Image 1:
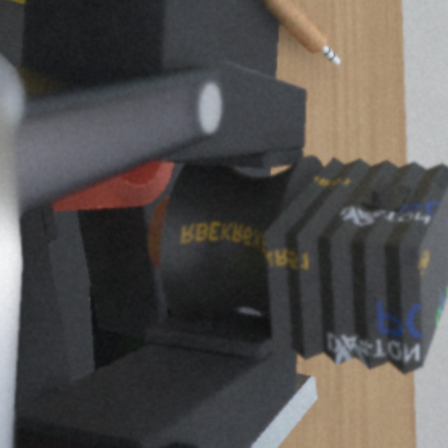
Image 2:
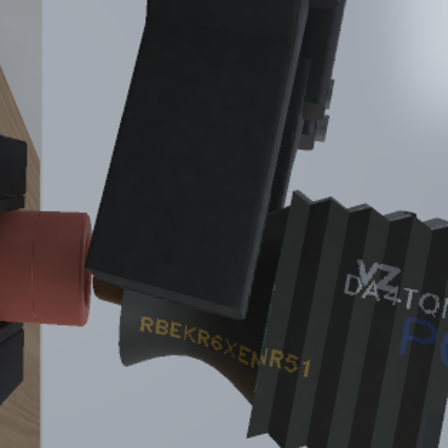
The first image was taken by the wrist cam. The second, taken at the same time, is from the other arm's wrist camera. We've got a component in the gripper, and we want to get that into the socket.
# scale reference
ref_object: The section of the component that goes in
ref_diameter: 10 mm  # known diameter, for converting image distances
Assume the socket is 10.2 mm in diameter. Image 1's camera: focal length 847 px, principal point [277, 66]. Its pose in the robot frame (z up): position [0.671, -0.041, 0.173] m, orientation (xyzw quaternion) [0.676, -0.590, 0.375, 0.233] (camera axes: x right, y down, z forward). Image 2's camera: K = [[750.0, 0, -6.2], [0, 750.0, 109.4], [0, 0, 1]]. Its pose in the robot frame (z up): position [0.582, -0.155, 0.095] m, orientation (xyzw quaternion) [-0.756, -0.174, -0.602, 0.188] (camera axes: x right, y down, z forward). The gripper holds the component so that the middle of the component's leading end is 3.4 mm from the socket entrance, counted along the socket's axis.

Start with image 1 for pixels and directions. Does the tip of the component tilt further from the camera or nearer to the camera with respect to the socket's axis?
nearer
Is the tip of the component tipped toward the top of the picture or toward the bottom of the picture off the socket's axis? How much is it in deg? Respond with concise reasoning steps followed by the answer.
Tip at [165, 232]
30 mm back along its center line: [380, 253]
If it were straight, that would be at [358, 224]
The difference has a component of 34.6 px toward the bottom of the picture
At about 8.45 px/mm, that's 34.6 / 8.45 = 4.1 mm
Its tail end leans asin(4.1 / 30) = 8° that way, so its tip points toward the top of the picture
=> 8 degrees up
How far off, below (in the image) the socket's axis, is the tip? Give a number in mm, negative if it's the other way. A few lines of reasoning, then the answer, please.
Tip at [165, 232], socket at [138, 148]
Gap along the axis ≈ 3.4 mm
Pushed straight in, it lands at [146, 233]
Its miss has a component of 85.8 px toward the bottom of the picture
Scale that way ≈ 7.25 px/mm
Offset = 85.8 / 7.25 = 11.8 mm
=> 11.8
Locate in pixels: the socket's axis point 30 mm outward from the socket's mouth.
[322, 126]
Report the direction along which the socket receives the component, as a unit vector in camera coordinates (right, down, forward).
[-0.83, 0.14, 0.54]
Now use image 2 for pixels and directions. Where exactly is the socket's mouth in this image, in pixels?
[87, 268]
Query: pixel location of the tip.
[105, 259]
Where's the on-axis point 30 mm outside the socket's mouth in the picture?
[313, 280]
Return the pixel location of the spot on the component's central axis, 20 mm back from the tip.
[271, 303]
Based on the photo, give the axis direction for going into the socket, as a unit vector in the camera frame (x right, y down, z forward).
[-0.98, -0.01, 0.22]
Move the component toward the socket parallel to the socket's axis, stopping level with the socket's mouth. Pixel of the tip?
[79, 258]
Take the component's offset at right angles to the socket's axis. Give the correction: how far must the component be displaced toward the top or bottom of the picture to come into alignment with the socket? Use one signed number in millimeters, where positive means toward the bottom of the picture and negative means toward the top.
+1.3 mm
